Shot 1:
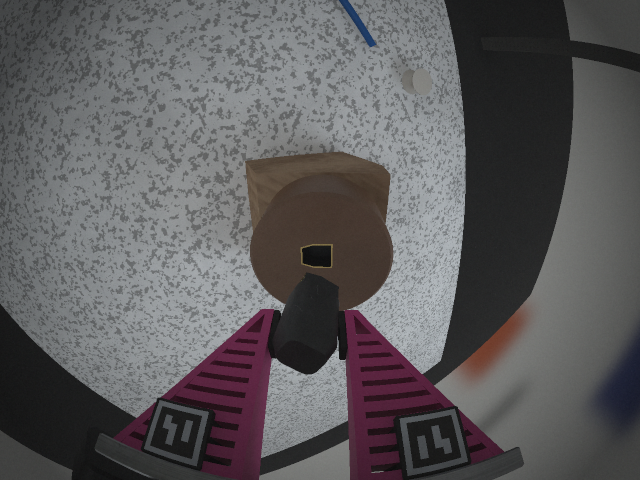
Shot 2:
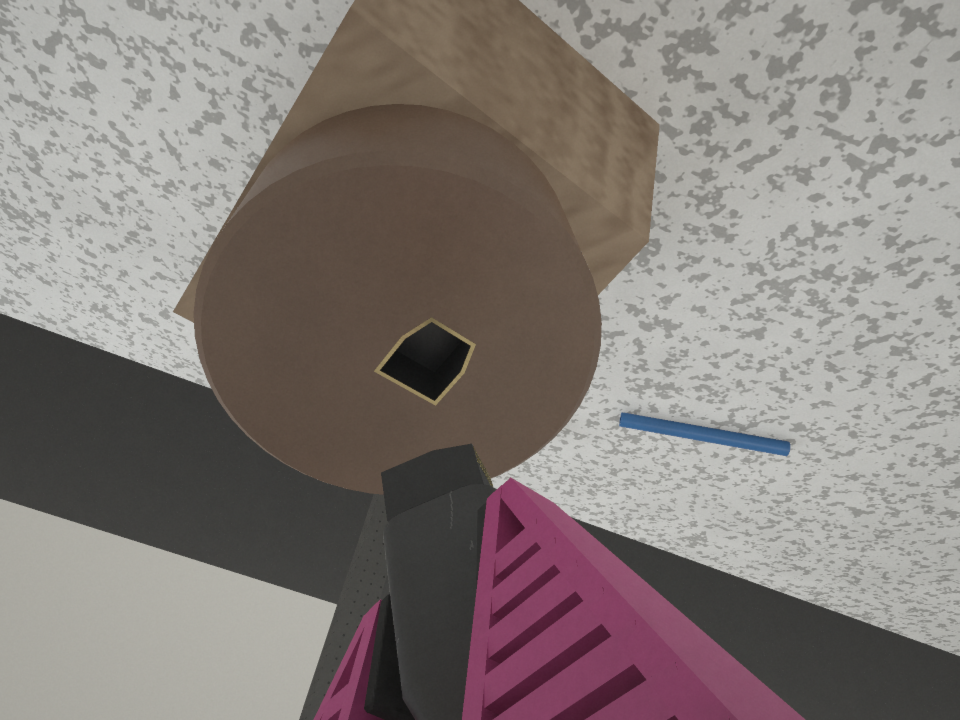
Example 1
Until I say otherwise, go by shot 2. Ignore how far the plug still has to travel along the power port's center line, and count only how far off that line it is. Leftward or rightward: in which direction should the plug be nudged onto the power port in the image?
Leftward
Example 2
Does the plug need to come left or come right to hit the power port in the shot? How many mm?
Left, 2 mm
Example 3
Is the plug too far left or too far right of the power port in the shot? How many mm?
Right, 2 mm
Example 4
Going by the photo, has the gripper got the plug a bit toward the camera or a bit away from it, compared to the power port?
A bit away from the camera, 3 mm.
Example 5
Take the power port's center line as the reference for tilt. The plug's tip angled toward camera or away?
toward
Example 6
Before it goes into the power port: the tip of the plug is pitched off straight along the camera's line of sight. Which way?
Toward the lens
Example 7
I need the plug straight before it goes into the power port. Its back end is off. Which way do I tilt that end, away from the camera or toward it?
Toward the camera.
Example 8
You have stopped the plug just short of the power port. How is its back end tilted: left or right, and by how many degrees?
Right, 9°
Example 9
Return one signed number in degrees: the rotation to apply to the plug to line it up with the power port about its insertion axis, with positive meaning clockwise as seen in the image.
-32
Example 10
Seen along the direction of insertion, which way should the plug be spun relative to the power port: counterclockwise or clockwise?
It should be spun counterclockwise.
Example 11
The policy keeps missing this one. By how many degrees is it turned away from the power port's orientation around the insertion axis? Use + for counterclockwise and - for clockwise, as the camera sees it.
-32°
